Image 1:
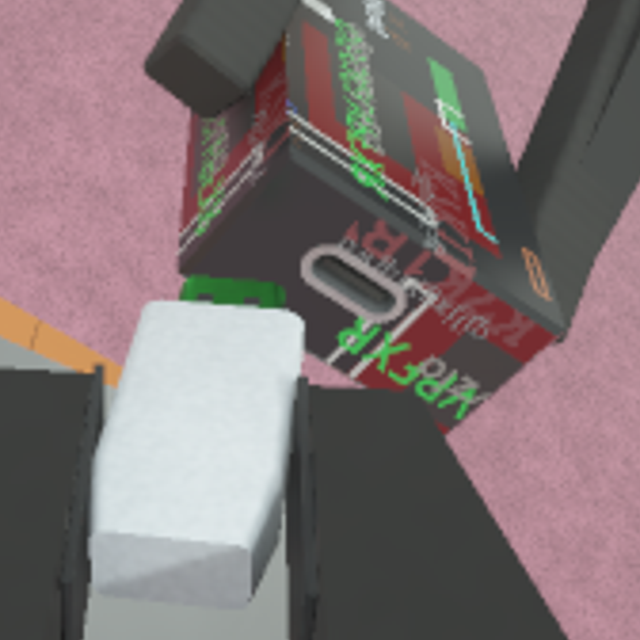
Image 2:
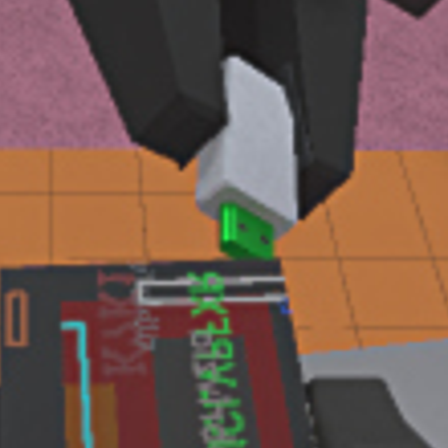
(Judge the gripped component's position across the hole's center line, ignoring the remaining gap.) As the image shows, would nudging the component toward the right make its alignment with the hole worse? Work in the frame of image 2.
Yes

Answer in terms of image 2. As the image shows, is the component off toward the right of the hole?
Yes

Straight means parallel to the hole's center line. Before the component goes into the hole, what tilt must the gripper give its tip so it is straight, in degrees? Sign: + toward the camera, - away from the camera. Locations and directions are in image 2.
-1.6°

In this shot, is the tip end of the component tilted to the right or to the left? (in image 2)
It's tilted to the left.

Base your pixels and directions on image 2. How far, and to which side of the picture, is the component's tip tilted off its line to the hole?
6.9° to the left

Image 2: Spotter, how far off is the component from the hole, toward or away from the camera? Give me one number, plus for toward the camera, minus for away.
-4 mm
